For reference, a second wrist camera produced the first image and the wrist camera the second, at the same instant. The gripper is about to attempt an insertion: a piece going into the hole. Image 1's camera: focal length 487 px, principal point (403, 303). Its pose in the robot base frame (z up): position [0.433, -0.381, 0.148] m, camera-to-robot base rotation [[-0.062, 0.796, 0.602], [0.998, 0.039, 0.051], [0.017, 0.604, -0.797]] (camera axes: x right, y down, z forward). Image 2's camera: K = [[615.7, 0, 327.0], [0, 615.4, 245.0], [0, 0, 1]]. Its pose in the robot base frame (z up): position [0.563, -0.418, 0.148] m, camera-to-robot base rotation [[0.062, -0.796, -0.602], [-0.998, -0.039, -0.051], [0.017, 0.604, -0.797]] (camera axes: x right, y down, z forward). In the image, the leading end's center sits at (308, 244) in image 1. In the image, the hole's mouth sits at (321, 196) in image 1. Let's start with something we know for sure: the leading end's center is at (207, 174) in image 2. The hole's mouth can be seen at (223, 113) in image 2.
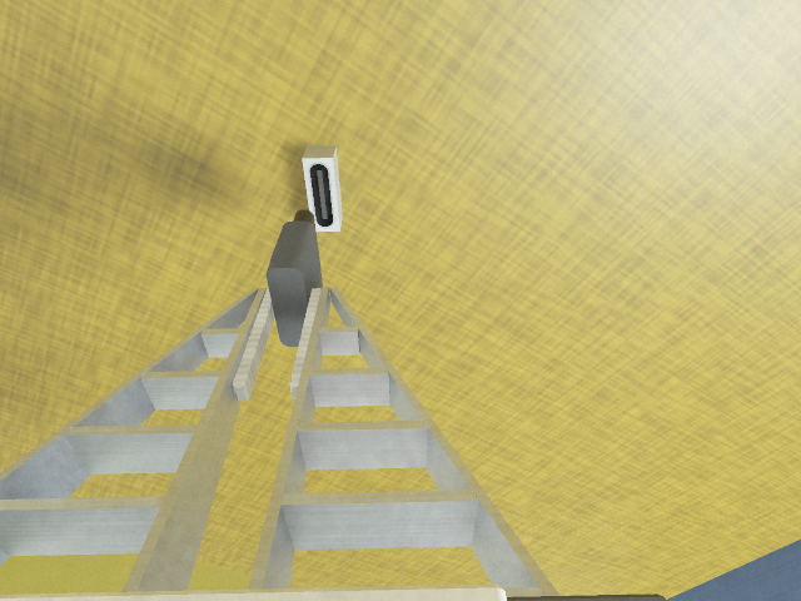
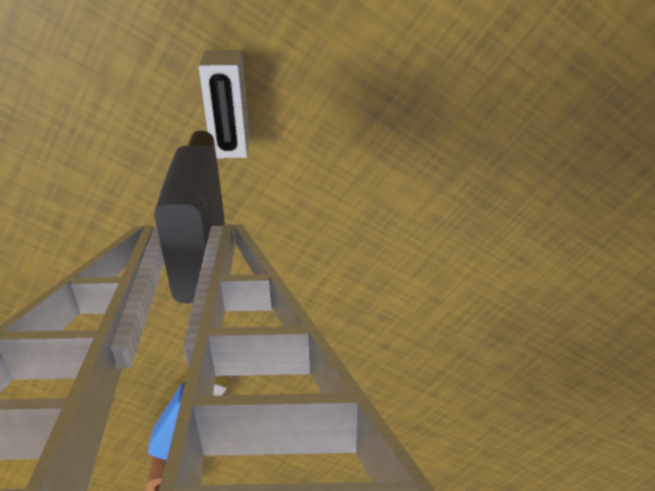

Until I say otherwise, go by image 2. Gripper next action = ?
It's lined up and straight, so guide it straight in.
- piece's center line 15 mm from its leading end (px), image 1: (299, 276)
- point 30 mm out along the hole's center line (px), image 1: (308, 247)
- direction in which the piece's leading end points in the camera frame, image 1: [-0.02, -0.60, 0.80]
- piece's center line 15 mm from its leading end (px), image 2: (196, 215)
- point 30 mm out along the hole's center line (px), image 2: (206, 178)
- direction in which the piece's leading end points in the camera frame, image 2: [-0.02, -0.60, 0.80]
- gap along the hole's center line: 28.4 mm
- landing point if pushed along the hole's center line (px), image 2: (224, 113)
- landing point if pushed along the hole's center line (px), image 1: (321, 196)

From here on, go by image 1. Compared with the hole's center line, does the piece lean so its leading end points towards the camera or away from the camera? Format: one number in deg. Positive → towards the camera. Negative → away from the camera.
0
